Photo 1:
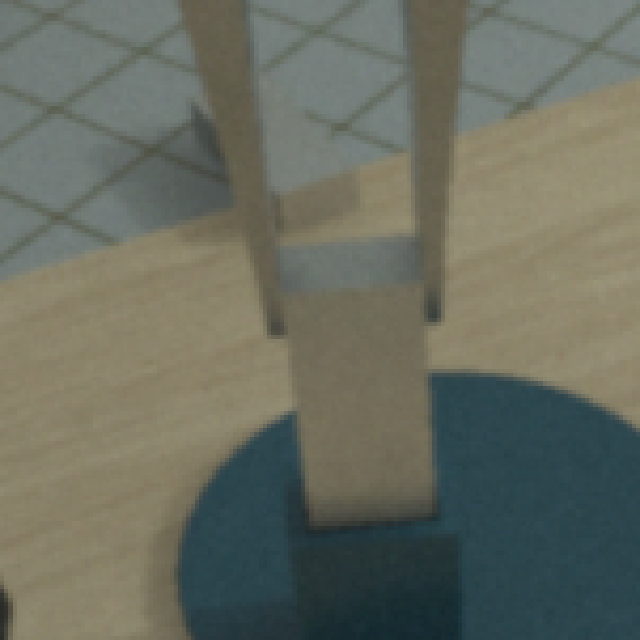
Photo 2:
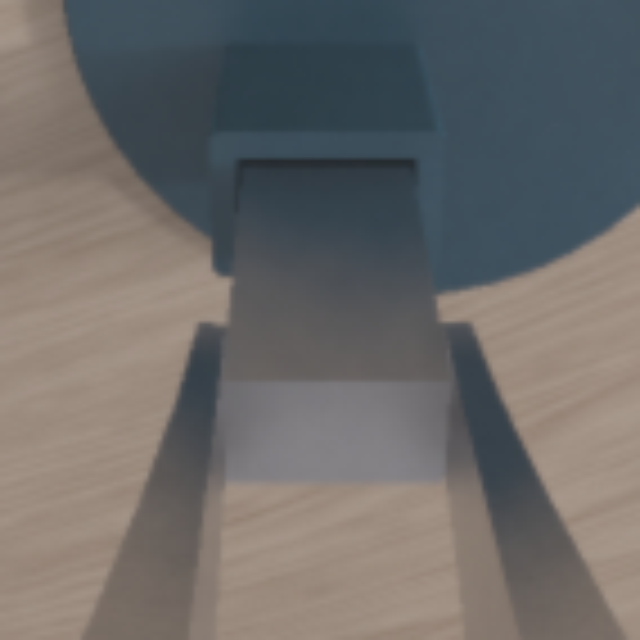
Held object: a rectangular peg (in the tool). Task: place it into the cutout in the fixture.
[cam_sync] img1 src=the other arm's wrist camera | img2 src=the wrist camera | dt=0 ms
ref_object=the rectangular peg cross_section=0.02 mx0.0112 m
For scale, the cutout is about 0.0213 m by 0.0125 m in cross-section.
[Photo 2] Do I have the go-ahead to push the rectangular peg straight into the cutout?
Yes. It's lined up and straight, so slide it straight in.
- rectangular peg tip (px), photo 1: (371, 498)
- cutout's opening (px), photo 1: (371, 498)
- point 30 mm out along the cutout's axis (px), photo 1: (358, 357)
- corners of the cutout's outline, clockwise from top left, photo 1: (303, 478), (432, 465), (440, 519), (307, 532)
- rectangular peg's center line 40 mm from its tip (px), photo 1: (353, 304)
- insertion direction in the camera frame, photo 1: [0.02, 0.68, 0.74]
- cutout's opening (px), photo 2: (326, 206)
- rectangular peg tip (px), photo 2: (326, 207)
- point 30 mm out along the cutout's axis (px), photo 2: (332, 334)
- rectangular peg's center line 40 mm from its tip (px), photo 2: (334, 390)
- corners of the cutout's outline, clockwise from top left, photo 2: (236, 158), (417, 157), (413, 252), (238, 252)
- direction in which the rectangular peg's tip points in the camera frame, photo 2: [0.00, -0.30, 0.95]
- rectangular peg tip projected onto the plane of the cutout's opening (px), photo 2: (326, 207)
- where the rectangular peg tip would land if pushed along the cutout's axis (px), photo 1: (371, 499)
